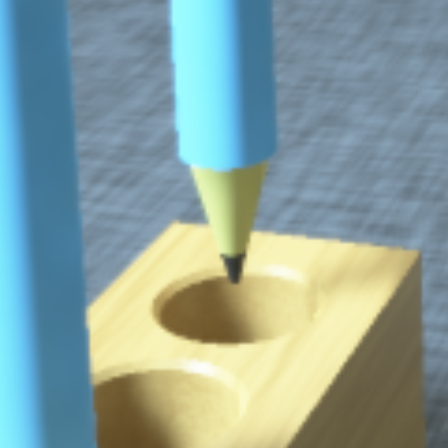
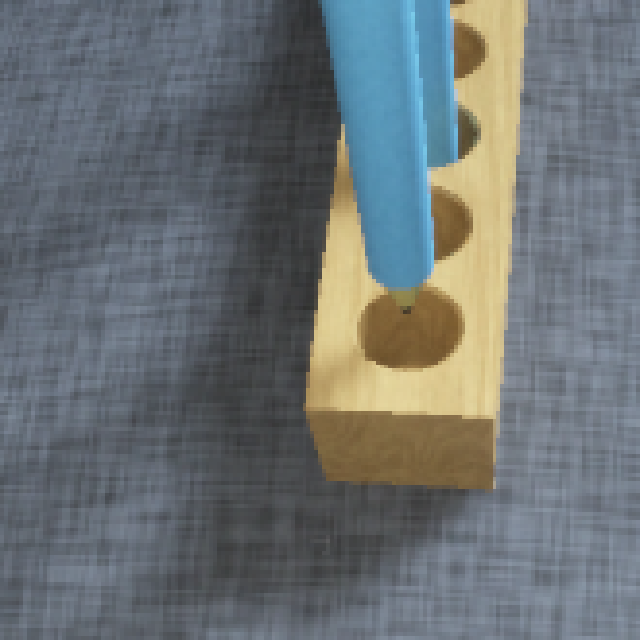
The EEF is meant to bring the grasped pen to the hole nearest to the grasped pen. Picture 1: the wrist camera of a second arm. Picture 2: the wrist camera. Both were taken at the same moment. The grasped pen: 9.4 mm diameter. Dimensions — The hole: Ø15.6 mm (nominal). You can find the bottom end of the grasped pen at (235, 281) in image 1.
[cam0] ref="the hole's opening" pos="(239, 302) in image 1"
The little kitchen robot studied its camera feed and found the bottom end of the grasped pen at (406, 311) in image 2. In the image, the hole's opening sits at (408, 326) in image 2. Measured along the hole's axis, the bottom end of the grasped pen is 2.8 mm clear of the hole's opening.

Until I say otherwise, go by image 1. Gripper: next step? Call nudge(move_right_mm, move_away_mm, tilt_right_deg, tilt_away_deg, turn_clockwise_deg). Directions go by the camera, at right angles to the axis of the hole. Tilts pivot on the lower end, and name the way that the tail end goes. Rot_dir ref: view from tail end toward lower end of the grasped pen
nudge(0.3, 1.0, 0, 0, 0)

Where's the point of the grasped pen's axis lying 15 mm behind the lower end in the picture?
(228, 136)

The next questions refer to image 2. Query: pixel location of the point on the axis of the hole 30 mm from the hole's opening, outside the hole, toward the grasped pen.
(393, 214)

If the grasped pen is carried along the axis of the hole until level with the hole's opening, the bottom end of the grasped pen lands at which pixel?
(407, 321)

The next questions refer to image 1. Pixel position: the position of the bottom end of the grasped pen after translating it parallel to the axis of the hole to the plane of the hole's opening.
(236, 307)
